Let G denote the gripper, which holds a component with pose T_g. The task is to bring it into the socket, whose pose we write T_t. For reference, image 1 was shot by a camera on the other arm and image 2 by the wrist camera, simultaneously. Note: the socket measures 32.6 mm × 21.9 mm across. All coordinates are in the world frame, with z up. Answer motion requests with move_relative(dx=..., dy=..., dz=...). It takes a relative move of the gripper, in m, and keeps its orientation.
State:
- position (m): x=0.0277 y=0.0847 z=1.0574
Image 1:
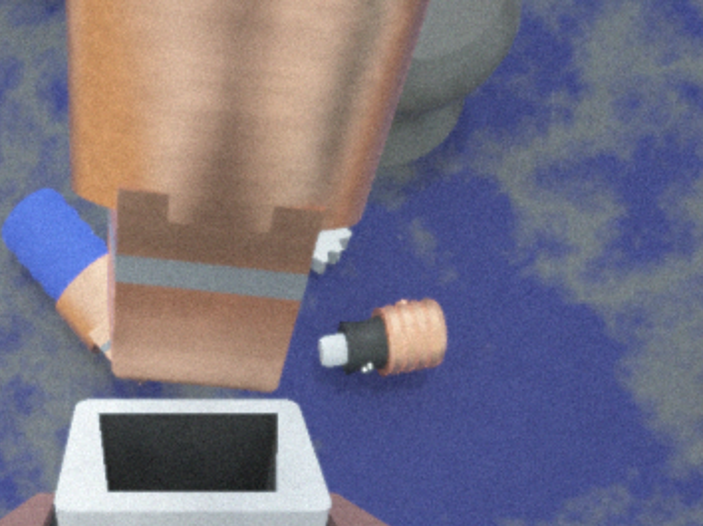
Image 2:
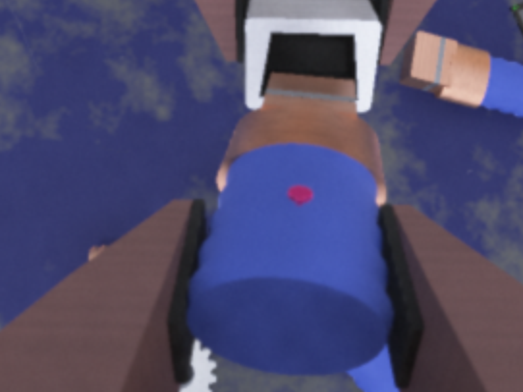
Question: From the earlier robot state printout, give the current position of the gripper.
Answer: x=0.0277 y=0.0847 z=1.0574
